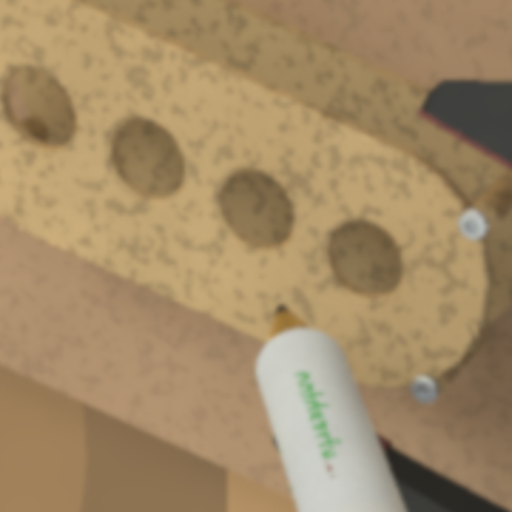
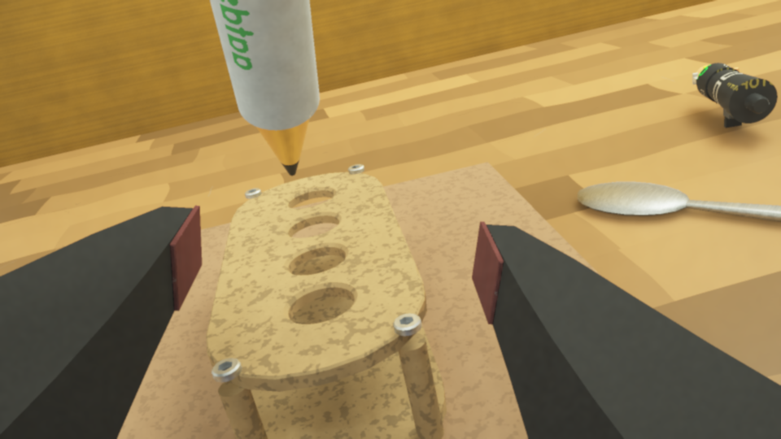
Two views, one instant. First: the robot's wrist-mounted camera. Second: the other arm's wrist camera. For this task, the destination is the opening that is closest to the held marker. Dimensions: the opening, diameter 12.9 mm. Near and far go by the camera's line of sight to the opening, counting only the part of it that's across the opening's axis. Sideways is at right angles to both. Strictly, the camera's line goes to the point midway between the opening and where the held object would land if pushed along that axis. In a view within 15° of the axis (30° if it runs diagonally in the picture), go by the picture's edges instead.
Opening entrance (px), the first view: (363, 261)
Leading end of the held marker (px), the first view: (280, 308)
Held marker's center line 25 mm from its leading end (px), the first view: (310, 392)
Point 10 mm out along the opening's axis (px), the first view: (337, 284)
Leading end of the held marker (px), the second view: (292, 173)
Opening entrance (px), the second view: (320, 302)
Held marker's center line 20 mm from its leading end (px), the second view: (277, 91)
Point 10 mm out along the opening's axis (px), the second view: (307, 256)
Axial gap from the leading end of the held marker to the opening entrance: 25 mm
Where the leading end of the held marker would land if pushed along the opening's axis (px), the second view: (325, 294)
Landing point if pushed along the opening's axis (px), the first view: (350, 249)
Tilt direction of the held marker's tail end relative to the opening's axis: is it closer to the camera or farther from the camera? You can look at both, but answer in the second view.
Closer
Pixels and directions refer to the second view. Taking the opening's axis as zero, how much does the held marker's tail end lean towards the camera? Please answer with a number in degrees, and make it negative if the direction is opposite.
34
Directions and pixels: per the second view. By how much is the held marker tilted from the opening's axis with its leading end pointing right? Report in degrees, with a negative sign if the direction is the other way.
-3
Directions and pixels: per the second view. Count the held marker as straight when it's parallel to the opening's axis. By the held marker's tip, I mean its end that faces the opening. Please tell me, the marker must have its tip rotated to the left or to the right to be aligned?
To the right.
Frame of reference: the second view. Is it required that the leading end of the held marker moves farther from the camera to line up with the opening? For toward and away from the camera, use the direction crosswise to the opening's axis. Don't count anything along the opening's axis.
No
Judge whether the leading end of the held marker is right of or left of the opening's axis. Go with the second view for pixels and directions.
Right
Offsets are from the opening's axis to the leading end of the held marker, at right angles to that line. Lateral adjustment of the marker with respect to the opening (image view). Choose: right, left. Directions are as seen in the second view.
Left
